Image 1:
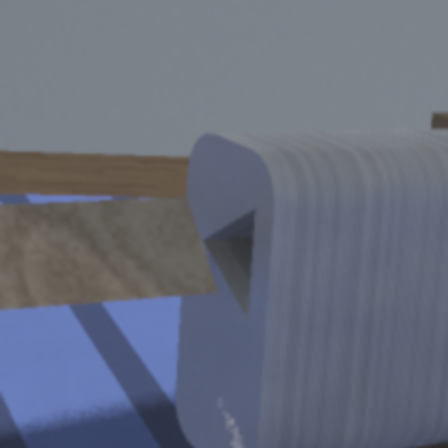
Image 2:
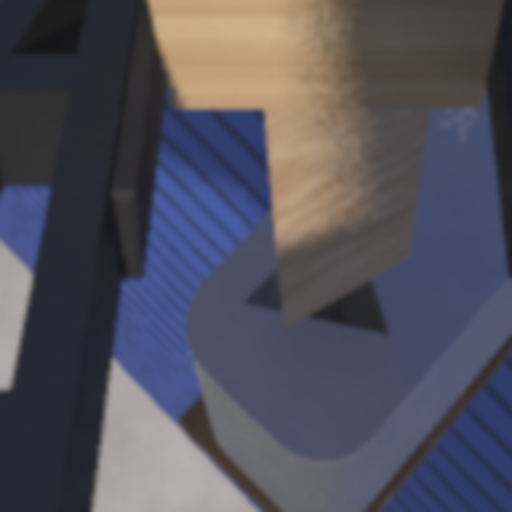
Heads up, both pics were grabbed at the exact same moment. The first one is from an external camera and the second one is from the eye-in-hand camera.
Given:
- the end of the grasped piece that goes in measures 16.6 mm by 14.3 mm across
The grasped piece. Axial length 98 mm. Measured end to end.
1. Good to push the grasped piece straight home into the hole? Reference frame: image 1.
Not yet. Roll the grasped piece 42° clockwise, as seen from its back end. Then guide it straight in.
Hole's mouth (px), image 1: (234, 256)
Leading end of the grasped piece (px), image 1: (190, 259)
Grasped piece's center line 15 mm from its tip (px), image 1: (98, 265)
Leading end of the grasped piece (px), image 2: (326, 256)
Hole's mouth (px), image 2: (325, 276)
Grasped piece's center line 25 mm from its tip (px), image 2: (326, 179)
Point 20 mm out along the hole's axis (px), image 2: (325, 221)
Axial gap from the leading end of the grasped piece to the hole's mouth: 8 mm
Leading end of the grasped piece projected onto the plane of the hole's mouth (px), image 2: (326, 277)
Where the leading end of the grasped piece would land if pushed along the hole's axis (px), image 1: (234, 256)
